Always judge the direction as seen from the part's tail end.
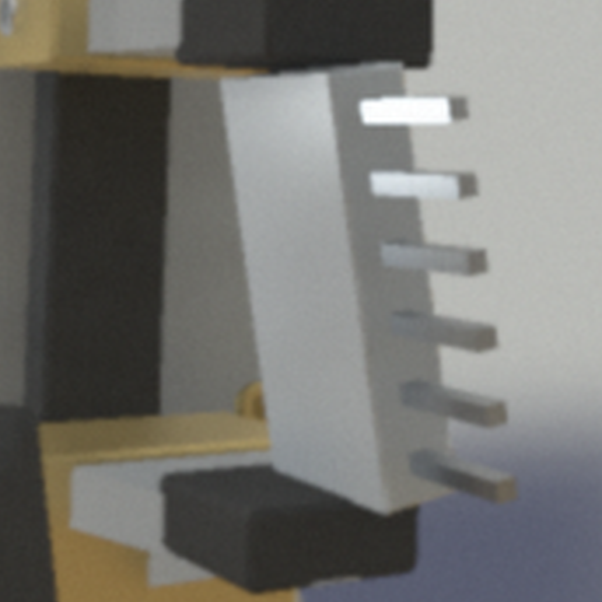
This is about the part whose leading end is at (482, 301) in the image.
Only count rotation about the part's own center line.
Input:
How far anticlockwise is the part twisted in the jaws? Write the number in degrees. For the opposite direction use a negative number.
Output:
-11

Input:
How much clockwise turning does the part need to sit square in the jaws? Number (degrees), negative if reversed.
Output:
-11
